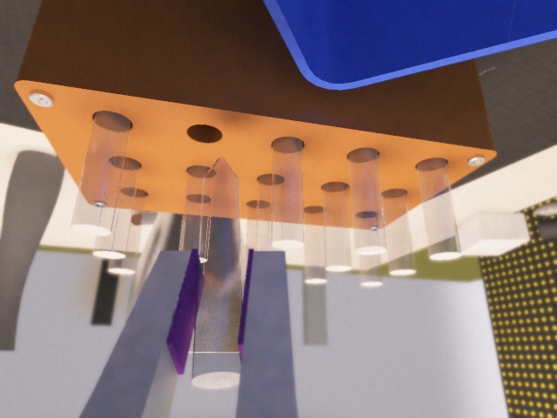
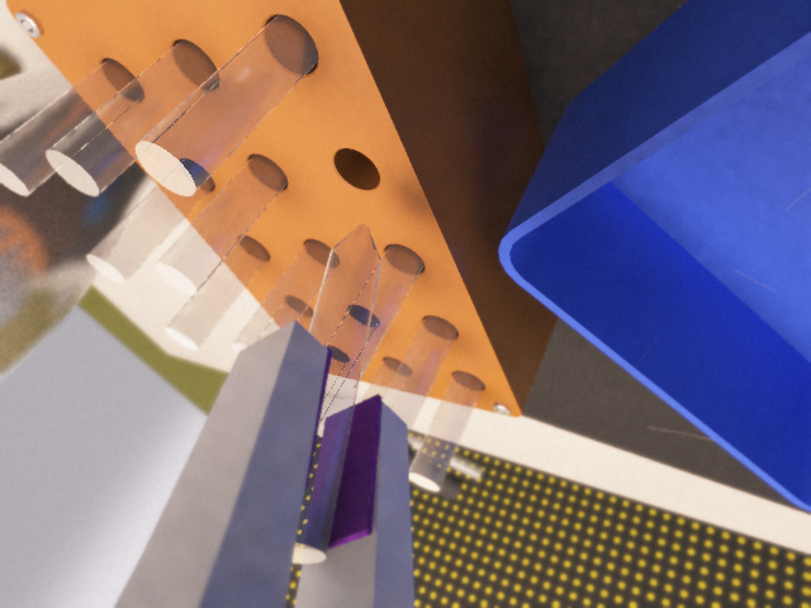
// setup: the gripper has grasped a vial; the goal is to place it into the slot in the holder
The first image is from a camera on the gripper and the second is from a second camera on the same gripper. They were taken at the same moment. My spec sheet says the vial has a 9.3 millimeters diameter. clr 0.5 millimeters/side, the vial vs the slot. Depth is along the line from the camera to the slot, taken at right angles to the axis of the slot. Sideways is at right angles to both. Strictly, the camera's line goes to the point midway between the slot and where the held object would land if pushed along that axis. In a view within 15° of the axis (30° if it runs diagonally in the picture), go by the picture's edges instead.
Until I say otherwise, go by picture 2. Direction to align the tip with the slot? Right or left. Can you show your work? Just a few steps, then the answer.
Tip at [362, 228], slot at [356, 171]
Gap along the axis ≈ 10.7 mm
Pushed straight in, it lands at [388, 191]
Its miss has a component of 37.9 px right
Scale that way ≈ 5.16 px/mm
Offset = 37.9 / 5.16 = 7.3 mm
=> left

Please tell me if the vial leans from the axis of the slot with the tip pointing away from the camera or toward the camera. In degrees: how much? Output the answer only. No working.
away, 15°

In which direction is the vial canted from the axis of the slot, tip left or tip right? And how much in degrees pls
left, 13°

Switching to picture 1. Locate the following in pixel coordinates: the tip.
[221, 160]

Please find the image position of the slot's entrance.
[204, 134]

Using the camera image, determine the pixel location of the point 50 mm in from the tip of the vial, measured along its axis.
[218, 337]

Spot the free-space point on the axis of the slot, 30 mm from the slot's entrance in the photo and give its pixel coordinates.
[195, 231]

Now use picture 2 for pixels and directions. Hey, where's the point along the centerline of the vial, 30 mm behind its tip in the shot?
[332, 360]

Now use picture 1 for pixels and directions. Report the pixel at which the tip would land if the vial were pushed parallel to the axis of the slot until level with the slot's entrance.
[223, 127]

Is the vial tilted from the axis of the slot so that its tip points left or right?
left

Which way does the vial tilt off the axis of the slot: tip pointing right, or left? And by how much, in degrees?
left, 2°
